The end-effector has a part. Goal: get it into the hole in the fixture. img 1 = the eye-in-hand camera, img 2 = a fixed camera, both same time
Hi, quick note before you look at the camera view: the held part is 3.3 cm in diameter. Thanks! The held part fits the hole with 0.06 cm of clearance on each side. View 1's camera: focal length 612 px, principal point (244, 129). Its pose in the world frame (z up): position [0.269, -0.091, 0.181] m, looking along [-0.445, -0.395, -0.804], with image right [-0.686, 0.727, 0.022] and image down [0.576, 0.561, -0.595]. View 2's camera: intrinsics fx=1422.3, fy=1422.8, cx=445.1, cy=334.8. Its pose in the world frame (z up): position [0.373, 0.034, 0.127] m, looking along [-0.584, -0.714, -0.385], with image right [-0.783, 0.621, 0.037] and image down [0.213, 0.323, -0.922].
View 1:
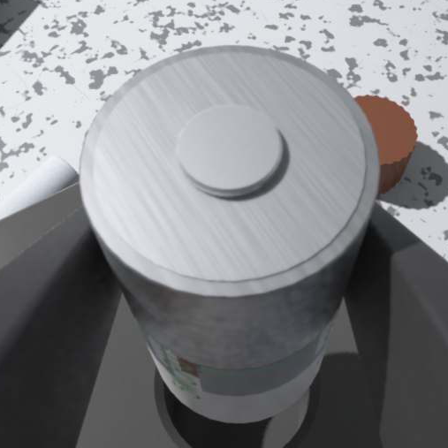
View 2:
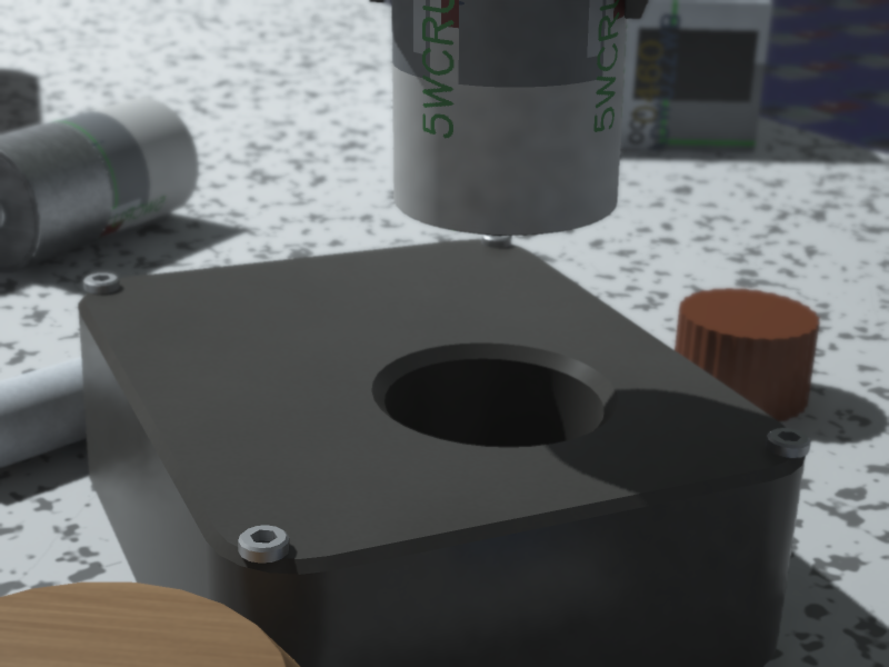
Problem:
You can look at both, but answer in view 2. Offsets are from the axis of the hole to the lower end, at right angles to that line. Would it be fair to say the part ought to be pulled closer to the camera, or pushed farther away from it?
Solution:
pulled

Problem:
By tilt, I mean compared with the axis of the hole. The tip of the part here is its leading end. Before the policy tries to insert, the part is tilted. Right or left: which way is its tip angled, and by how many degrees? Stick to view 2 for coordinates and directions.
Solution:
Right, 2 degrees

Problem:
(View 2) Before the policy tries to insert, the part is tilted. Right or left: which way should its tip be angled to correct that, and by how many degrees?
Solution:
Left, 2 degrees

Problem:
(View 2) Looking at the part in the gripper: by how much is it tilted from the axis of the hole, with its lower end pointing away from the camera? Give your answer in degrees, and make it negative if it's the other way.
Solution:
+1

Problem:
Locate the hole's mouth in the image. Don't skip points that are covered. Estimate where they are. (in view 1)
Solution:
(237, 378)

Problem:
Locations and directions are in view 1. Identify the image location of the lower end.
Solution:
(238, 329)

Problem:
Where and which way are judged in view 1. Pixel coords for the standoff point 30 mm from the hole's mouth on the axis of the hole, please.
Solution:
(239, 336)

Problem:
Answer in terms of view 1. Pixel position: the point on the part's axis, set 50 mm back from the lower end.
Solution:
(232, 201)

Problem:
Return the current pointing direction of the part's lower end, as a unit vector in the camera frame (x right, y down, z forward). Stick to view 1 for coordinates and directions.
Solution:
[0.01, 0.58, 0.81]

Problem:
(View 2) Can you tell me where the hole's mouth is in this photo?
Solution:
(494, 391)

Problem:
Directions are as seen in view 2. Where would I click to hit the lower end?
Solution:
(505, 200)

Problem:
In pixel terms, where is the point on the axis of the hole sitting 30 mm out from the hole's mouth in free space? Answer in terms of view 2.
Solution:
(505, 205)

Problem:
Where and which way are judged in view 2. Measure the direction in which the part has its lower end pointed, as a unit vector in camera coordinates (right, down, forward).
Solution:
[0.00, 0.92, 0.39]

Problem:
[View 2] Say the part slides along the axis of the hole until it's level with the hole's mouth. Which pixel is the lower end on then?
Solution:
(494, 387)

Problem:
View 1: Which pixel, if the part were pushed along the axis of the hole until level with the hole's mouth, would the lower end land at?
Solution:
(237, 373)
